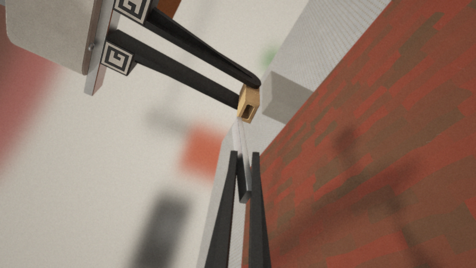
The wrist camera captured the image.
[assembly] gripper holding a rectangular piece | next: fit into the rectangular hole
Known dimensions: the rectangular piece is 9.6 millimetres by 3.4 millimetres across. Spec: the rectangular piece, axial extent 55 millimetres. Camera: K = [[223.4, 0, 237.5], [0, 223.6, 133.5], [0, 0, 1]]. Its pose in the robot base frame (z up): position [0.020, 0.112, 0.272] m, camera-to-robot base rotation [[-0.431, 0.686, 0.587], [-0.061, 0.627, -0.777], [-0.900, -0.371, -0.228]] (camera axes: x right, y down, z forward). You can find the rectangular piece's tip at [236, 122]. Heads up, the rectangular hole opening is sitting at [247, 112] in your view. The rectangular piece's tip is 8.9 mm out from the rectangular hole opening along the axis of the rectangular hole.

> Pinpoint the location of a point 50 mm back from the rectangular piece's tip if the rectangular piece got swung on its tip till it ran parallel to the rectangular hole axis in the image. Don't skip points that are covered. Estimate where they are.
[229, 187]
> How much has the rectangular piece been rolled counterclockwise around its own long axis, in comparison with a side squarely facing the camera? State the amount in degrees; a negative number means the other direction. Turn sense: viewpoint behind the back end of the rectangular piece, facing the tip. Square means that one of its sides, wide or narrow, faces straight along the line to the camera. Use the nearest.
-27
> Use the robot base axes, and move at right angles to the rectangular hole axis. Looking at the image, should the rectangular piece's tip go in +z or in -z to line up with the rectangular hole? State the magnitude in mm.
-z, 4.9 mm
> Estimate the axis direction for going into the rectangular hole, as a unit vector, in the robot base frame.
[0.00, -1.00, 0.00]
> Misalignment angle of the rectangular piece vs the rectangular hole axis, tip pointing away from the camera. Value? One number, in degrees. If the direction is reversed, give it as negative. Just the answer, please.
0
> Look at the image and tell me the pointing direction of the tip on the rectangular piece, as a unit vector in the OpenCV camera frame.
[-0.08, -0.64, 0.77]
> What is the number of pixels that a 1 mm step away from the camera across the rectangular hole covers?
1.3
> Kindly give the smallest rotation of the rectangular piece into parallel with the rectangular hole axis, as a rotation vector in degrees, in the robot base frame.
[8, 0, -3]
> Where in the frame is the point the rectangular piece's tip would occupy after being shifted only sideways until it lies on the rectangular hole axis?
[247, 120]
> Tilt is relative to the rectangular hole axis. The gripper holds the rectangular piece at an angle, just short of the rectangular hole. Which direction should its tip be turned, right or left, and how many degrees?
Right, 9 degrees
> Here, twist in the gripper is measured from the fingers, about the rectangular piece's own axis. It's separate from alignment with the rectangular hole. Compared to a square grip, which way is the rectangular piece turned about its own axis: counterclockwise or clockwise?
Clockwise
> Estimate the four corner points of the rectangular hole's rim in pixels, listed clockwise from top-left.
[247, 104], [254, 107], [248, 119], [241, 117]
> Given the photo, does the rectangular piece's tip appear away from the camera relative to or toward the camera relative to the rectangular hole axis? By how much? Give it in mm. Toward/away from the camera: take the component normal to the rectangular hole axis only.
Away, 2.7 mm
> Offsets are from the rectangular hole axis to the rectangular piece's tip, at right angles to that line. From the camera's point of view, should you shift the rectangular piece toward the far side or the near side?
The near side
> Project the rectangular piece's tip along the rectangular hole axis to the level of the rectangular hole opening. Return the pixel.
[237, 114]
